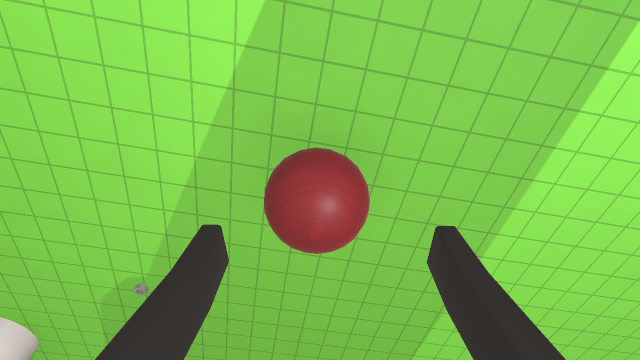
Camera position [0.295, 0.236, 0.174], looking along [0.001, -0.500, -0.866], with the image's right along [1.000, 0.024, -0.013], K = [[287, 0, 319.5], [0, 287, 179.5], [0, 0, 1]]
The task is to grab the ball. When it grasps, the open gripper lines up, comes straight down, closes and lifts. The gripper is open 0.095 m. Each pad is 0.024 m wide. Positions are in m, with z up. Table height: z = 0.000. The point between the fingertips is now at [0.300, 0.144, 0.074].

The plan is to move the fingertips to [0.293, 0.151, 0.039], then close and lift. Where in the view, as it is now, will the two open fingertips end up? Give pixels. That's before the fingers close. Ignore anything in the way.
[229, 190] and [400, 191]

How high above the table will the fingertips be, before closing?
0.039 m

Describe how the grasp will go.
It's held firmly, and lifts cleanly.

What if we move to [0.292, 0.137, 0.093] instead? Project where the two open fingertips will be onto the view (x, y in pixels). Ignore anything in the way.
[197, 287] and [424, 289]

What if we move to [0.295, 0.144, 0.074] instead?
[214, 244] and [420, 245]

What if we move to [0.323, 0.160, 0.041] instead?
[282, 179] and [460, 179]

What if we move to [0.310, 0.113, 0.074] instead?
[253, 290] and [437, 291]

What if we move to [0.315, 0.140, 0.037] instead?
[271, 205] and [434, 205]

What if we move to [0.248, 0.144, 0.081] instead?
[104, 252] and [318, 253]

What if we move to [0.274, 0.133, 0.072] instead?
[178, 256] and [371, 258]

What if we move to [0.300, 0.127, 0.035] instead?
[248, 220] and [404, 221]
